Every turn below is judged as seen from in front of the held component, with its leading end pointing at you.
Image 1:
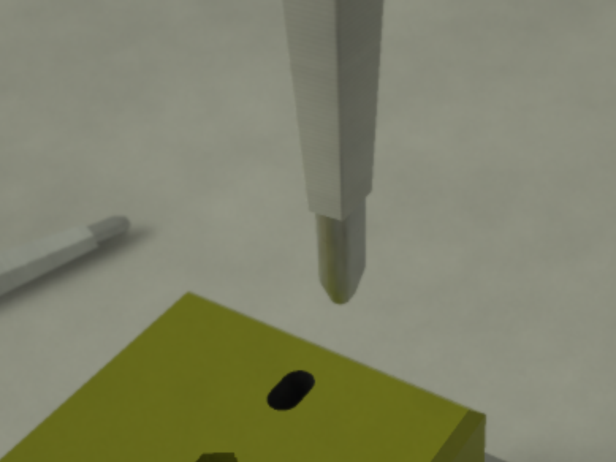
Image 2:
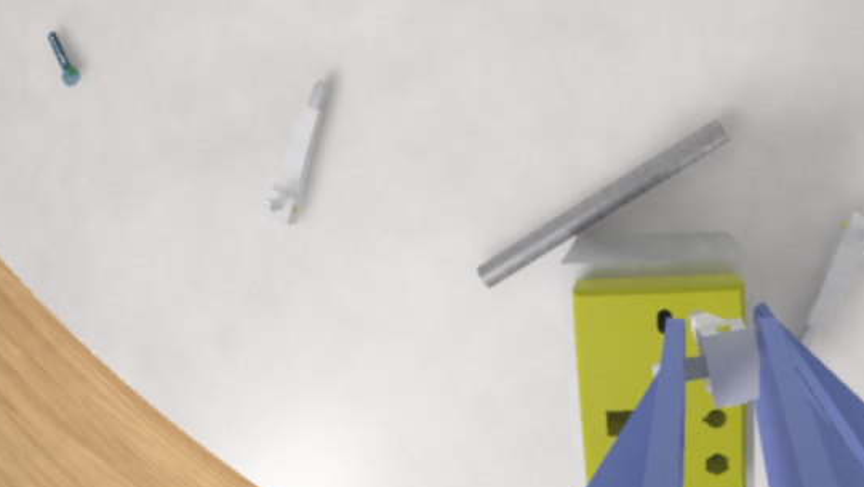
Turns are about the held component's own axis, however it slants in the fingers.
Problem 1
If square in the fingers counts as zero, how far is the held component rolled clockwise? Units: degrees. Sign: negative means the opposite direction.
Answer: 10
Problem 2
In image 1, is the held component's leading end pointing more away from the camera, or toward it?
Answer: Away
